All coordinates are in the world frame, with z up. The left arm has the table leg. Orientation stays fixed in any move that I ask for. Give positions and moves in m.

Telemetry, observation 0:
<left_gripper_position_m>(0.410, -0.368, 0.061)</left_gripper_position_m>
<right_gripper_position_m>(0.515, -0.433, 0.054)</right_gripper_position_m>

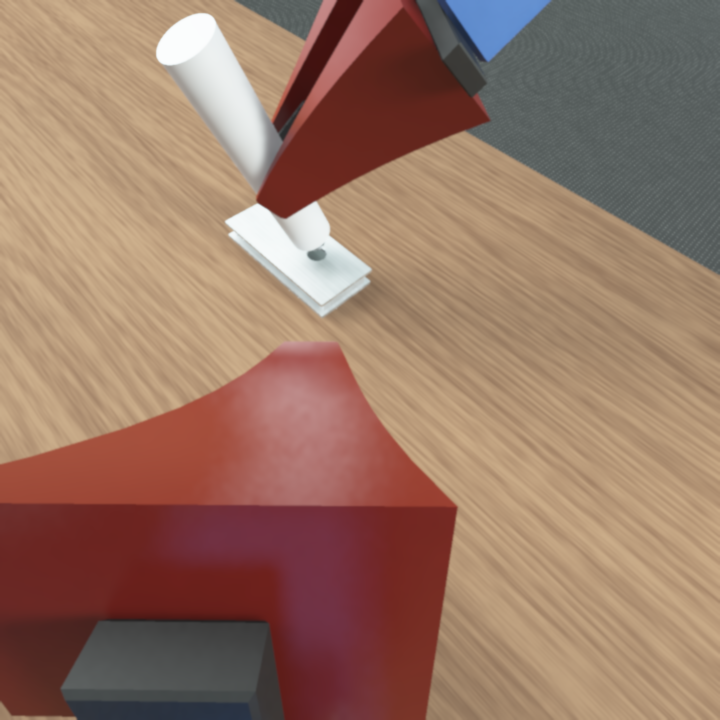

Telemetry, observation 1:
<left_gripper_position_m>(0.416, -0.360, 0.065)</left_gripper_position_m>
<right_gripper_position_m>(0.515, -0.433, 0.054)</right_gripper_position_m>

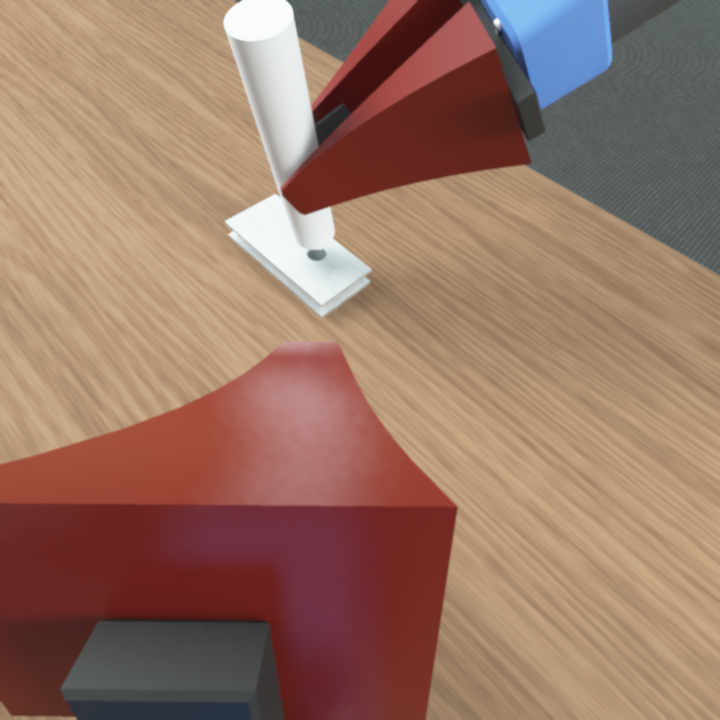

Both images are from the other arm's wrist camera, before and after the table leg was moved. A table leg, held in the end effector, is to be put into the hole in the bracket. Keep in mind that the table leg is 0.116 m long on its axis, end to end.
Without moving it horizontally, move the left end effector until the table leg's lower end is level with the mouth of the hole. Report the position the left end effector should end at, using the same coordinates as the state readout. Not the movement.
(0.416, -0.360, 0.059)
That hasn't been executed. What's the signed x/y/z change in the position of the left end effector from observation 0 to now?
(0.006, 0.008, 0.004)
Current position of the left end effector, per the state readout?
(0.416, -0.360, 0.065)
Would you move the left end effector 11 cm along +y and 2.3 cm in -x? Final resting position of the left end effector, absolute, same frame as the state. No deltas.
(0.393, -0.250, 0.065)
